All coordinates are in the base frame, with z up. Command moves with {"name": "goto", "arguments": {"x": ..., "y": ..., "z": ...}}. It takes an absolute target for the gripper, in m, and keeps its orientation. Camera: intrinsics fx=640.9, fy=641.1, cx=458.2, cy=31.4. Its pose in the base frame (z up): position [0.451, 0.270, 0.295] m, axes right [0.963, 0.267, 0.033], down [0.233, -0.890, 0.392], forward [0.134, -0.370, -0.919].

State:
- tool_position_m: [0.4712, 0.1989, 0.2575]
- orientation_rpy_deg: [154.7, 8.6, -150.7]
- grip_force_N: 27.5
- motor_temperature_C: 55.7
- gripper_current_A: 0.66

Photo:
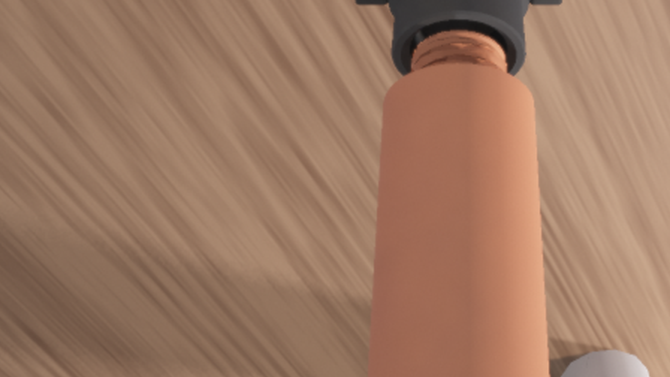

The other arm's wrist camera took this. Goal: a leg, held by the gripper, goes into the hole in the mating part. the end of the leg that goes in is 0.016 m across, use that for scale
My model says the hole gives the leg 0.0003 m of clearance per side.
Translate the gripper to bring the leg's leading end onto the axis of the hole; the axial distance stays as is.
{"name": "goto", "arguments": {"x": 0.4712, "y": 0.1989, "z": 0.2575}}
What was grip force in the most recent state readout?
27.5 N
